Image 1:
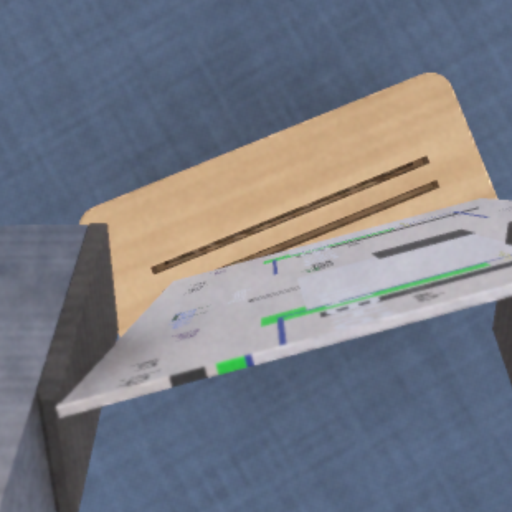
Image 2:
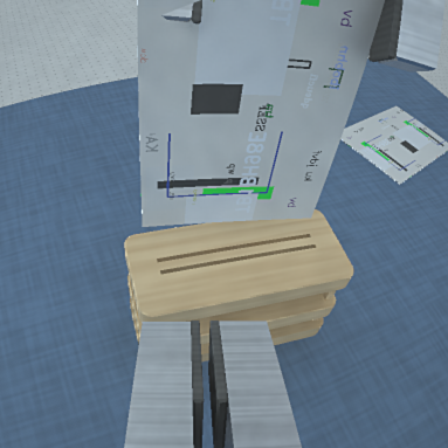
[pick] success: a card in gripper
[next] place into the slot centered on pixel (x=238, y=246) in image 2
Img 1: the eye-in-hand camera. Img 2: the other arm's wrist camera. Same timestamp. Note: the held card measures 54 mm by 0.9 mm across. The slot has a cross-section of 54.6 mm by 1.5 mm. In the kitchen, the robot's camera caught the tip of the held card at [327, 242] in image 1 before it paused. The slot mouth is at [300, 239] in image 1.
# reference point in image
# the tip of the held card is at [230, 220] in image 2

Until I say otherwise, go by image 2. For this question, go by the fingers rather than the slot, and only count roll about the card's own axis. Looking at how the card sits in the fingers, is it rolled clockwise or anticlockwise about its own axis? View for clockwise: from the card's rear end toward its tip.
Anticlockwise

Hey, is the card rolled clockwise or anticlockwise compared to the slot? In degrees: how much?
Clockwise, 6.9°

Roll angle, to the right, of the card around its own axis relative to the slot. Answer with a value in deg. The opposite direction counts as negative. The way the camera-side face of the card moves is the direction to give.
-6.9

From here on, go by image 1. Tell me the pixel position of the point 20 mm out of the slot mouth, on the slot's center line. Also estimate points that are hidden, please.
[304, 247]

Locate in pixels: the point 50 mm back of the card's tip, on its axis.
[357, 271]

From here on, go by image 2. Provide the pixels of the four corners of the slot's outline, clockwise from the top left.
[159, 258], [307, 234], [309, 237], [160, 262]

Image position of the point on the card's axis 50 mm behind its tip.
[256, 76]

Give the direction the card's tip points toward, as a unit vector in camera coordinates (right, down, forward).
[-0.05, 0.55, 0.84]

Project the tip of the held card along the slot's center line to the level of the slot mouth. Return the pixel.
[225, 245]

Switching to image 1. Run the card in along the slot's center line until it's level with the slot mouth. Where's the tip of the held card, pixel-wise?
[323, 237]
